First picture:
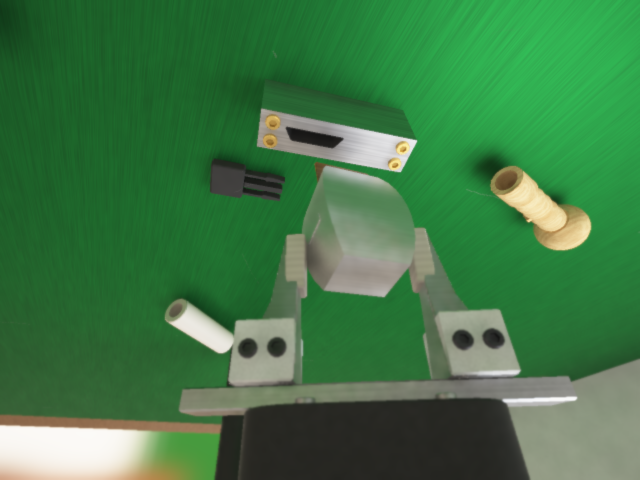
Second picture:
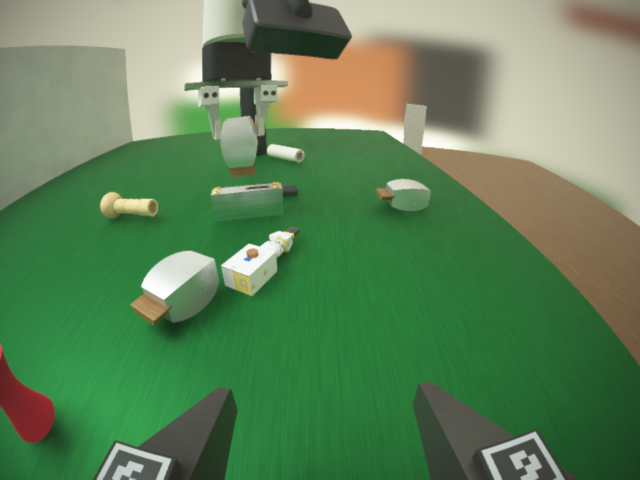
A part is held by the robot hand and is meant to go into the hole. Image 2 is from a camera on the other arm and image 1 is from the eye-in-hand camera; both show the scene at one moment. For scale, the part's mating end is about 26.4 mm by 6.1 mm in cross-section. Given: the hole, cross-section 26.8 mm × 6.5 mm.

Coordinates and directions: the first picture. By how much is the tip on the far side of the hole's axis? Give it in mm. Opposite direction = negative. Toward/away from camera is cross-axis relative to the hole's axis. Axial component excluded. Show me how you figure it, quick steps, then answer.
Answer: The first picture: tip at [340, 173], hole at [313, 138]
The second picture: tip at [243, 175], hole at [257, 187]
Let g be the gap along the axis, d the offset away from the first picture's camera, and s the offset to the right in the first picture
s ≈ 10.0 mm
In the first picture it looks 15.9 mm out along the axis: 0.52 g + 0.85 d - 0.05 s = 15.9
In the second picture it looks 13.8 mm out along the axis: 0.95 g + 0.3 d - 0.12 s = 13.8
Solving: g = 12.0 mm, d = 11.9 mm
Final answer: 11.9

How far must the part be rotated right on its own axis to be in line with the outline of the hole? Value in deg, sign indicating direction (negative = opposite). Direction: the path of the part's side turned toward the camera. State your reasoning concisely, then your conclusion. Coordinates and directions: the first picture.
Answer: Across its tip, its midline runs from [315, 167] to [363, 178]
Matched to the hole, that would run from [314, 169] to [364, 176]
So it's rolled about 5° right
Final answer: -5

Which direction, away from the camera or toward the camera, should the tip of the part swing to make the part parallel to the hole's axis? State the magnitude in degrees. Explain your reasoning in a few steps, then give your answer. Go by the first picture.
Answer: If it were straight, the part would be seen about 38° from end-on
It's seen about 36° from end-on
Its tail end leans 38 - 36 = 2° toward the camera, so its tip points away from the camera
Final answer: toward, 2 degrees
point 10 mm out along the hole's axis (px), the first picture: [314, 151]
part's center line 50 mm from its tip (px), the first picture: [360, 256]
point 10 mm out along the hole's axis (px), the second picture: [256, 178]
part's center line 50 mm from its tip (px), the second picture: [238, 127]
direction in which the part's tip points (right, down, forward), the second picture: [0.01, 0.84, 0.54]
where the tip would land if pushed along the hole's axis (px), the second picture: [244, 186]
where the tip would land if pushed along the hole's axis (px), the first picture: [337, 157]
